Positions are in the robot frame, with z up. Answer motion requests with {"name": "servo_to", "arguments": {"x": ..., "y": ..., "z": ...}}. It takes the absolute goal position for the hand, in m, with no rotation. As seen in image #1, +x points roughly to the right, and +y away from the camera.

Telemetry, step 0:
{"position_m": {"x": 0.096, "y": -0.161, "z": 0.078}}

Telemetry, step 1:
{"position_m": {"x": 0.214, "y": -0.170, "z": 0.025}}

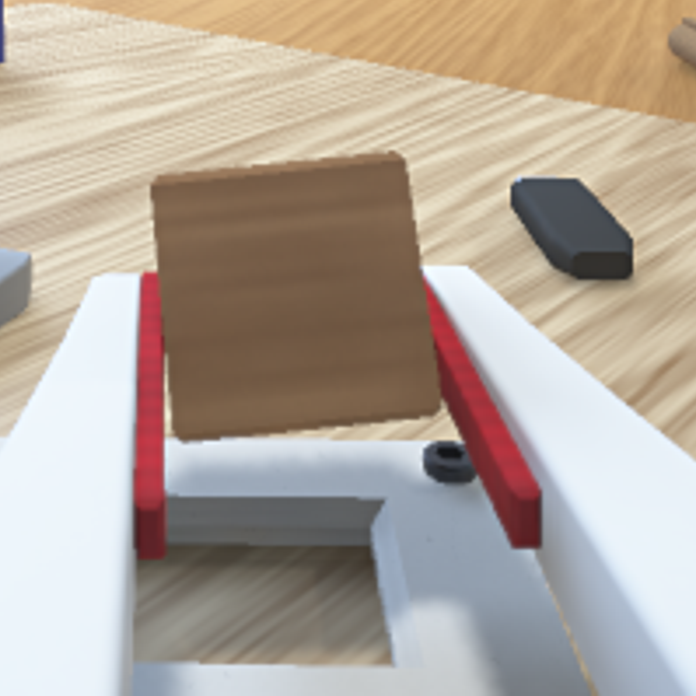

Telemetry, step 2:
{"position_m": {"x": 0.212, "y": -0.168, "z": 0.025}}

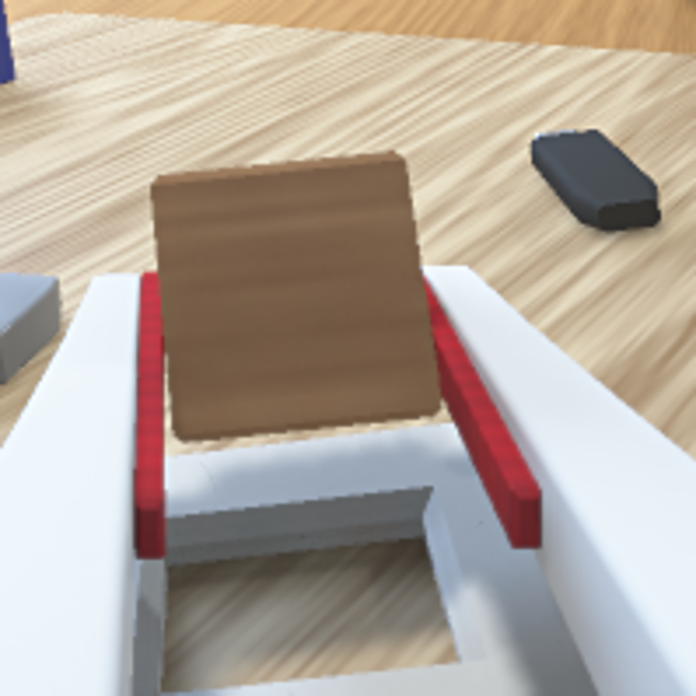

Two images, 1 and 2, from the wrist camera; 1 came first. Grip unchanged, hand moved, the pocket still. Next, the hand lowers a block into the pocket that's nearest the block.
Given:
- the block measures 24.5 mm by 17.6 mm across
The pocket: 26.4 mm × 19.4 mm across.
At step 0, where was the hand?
{"x": 0.096, "y": -0.161, "z": 0.078}
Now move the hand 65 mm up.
{"name": "servo_to", "arguments": {"x": 0.212, "y": -0.168, "z": 0.090}}
